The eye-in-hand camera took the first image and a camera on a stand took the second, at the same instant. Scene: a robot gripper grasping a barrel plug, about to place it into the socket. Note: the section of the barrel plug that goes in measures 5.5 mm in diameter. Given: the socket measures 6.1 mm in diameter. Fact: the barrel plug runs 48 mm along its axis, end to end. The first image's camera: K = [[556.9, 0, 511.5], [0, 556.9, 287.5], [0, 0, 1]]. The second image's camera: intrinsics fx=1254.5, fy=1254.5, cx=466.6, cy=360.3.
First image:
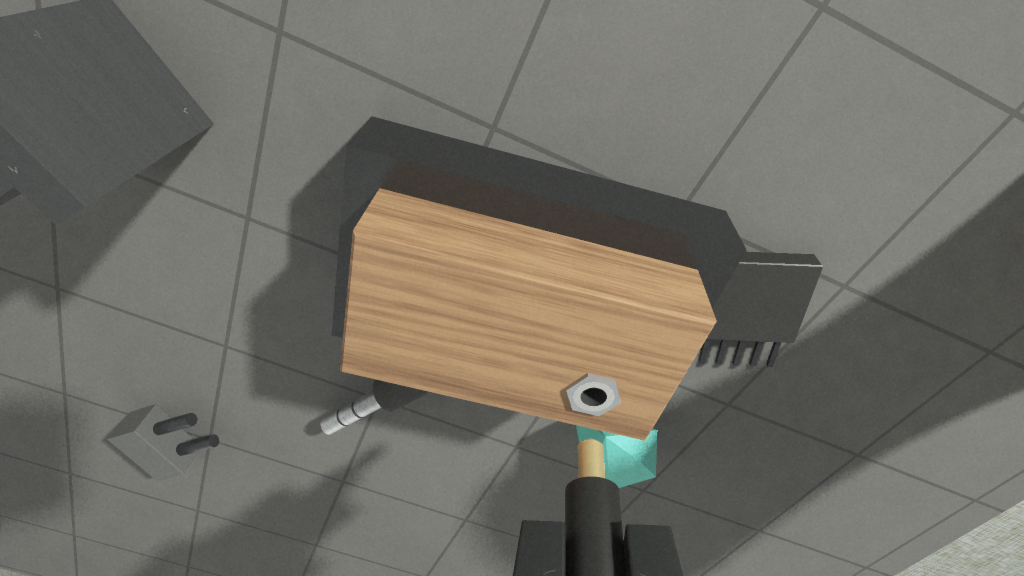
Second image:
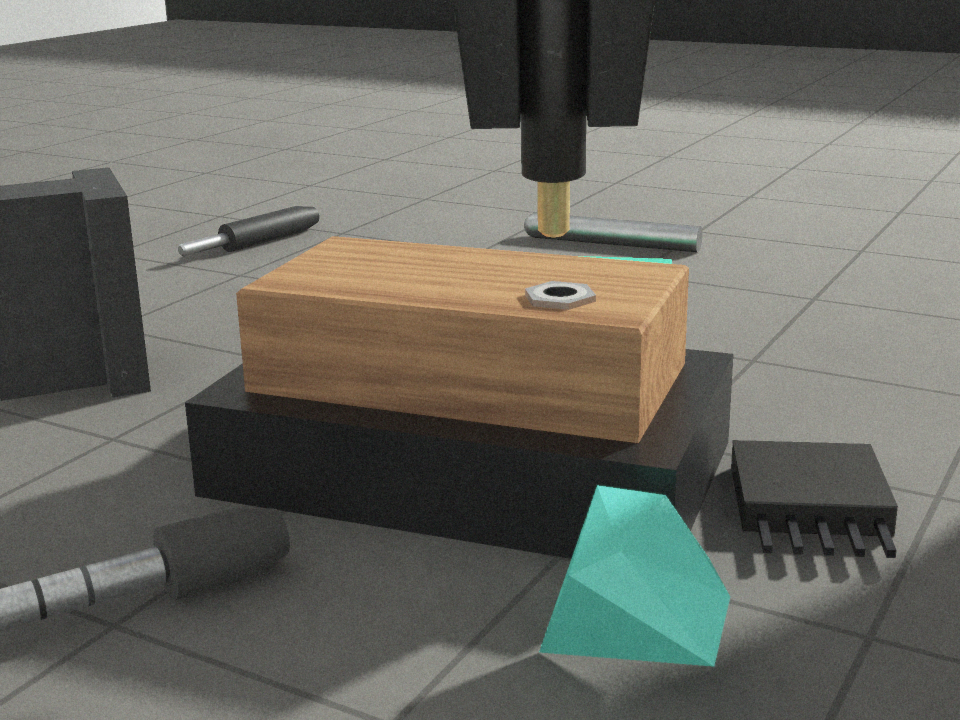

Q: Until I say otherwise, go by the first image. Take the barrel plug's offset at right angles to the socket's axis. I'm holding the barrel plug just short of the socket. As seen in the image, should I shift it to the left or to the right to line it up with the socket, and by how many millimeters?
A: To the right, 1.4 mm

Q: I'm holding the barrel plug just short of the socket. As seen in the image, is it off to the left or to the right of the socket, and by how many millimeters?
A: To the left, 1.4 mm

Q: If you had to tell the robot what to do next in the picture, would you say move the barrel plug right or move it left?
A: I'd say move it right.

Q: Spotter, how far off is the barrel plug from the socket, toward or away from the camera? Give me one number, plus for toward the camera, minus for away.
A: -2.5 mm

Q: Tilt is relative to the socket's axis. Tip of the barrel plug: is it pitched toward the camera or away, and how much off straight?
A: Toward, 6°

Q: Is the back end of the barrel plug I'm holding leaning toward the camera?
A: No.

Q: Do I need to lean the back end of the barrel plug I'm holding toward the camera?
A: Yes.
